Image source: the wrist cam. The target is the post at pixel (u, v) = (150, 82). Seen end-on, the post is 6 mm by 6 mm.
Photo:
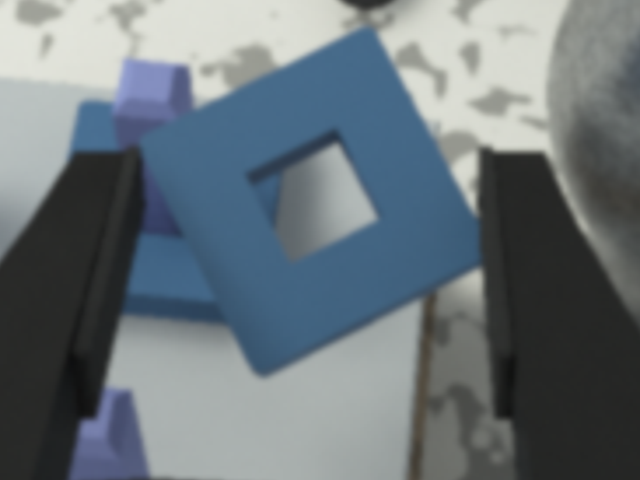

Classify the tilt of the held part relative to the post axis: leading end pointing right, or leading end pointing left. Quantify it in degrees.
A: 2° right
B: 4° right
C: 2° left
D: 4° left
B

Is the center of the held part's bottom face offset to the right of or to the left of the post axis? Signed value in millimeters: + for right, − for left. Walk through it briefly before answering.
Leading end at (316, 208), post at (150, 82)
Gap along the axis ≈ 5.1 mm
Pushed straight on, it lands at (316, 237)
Its miss has a component of 153.7 px right
Scale that way ≈ 11.66 px/mm
Offset = 153.7 / 11.66 = 13.2 mm
Answer: 13.2

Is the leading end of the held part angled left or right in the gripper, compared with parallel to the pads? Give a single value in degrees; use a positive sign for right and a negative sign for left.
0

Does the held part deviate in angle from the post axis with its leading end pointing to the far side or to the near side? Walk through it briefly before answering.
Leading end at (316, 208)
10 mm back along its center line: (310, 181)
If it were straight, that would be at (316, 145)
The difference has a component of 33.3 px to the near side
At about 11.32 px/mm, that's 33.3 / 11.32 = 2.9 mm
Its back end leans asin(2.9 / 10) = 17° that way, so its leading end points to the far side
Answer: far side

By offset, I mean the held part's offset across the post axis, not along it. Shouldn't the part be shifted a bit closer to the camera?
No

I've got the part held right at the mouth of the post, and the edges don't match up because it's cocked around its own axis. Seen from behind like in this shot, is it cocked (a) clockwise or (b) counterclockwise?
b

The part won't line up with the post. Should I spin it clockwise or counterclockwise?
Spin it 33° clockwise.

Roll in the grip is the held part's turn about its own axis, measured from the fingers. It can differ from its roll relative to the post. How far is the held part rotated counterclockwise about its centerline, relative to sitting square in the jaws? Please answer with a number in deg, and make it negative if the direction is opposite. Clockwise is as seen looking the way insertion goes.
27

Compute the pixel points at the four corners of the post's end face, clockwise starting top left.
(133, 62), (174, 67), (168, 101), (126, 97)

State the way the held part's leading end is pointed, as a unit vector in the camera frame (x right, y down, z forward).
[0.00, 0.22, 0.98]
